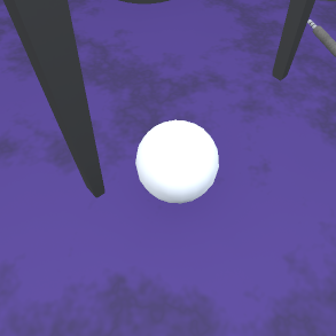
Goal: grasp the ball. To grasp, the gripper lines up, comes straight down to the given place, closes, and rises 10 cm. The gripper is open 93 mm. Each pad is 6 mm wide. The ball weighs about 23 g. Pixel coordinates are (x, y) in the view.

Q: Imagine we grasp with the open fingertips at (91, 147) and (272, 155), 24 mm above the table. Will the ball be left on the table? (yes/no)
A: no
